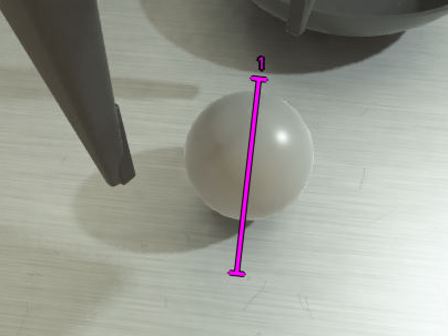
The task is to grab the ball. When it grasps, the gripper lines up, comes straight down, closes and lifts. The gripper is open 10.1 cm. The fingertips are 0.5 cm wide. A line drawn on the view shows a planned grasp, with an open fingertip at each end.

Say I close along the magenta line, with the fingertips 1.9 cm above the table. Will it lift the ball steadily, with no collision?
Yes.
